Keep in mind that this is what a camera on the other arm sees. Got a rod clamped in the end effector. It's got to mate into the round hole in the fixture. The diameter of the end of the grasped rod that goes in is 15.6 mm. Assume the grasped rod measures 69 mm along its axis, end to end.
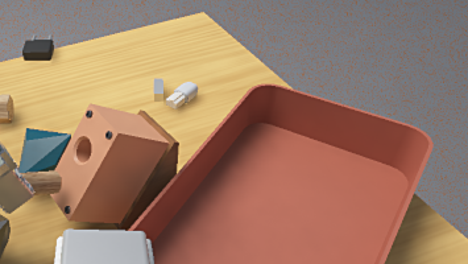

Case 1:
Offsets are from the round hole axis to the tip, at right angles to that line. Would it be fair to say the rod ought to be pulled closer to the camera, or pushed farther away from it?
pulled
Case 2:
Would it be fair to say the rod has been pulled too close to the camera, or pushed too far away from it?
pushed
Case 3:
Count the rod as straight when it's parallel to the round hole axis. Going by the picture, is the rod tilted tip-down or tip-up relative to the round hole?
tip-up
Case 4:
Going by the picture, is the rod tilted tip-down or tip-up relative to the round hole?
tip-up
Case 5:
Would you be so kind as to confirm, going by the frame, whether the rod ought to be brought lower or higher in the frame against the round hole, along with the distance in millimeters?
Higher, 23.6 mm
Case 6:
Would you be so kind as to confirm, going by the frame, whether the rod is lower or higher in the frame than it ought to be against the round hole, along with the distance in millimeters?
Lower, 23.6 mm
